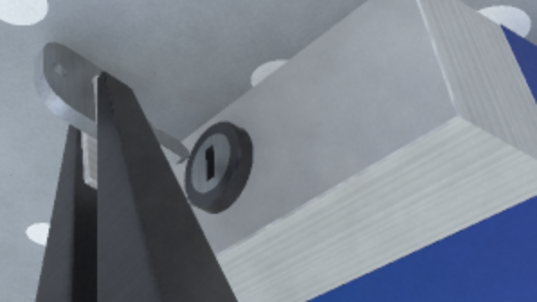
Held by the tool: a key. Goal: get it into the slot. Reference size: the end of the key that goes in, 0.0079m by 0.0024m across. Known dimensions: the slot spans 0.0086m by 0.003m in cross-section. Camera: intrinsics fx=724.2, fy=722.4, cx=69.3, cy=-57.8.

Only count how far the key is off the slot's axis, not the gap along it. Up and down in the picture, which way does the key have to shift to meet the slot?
Up
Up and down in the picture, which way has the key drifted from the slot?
Down
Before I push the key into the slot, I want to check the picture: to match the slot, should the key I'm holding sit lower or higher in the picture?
higher
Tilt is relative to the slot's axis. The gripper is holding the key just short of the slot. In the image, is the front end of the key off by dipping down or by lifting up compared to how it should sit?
down
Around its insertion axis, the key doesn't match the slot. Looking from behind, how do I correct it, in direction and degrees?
Clockwise by 18°
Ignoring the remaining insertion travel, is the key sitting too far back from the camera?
Yes.
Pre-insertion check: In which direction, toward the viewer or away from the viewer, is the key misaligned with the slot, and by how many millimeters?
Away from the viewer, 3.8 mm
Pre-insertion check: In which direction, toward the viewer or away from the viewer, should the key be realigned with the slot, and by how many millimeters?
Toward the viewer, 3.8 mm
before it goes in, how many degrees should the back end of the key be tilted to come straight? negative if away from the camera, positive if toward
-2°
